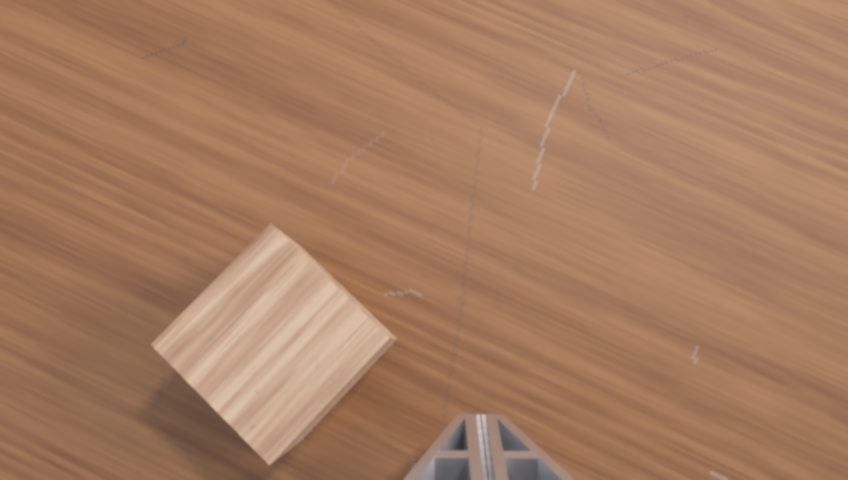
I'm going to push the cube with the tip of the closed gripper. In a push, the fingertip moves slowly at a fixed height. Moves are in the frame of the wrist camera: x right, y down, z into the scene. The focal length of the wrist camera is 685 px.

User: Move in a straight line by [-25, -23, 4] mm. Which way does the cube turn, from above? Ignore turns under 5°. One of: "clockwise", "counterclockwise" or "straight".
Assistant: counterclockwise
